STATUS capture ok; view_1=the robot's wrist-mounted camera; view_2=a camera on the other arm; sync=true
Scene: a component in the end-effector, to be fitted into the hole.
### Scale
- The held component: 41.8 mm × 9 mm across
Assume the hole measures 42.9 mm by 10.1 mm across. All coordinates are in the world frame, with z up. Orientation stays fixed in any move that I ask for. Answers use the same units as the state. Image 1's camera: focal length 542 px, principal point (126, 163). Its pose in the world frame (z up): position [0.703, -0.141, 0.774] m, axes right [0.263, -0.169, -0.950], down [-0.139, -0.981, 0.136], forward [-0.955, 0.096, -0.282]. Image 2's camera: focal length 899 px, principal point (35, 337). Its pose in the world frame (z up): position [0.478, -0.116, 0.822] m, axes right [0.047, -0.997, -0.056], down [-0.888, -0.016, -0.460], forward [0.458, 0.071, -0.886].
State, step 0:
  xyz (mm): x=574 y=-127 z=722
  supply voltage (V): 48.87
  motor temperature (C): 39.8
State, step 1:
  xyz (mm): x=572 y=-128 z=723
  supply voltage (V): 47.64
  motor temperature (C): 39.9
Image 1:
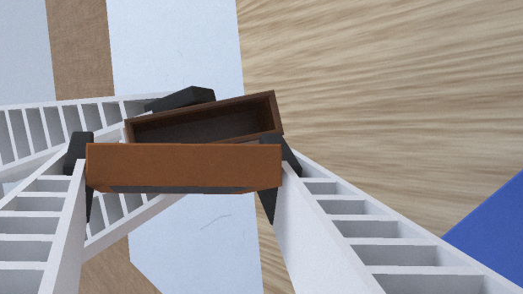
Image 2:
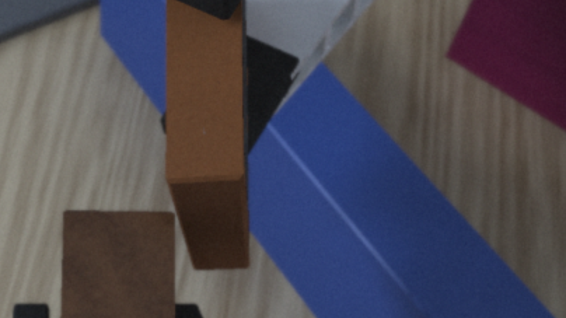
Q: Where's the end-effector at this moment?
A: x=572 y=-128 z=723
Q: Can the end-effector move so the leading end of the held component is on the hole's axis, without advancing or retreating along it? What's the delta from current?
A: x=4 y=14 z=-12
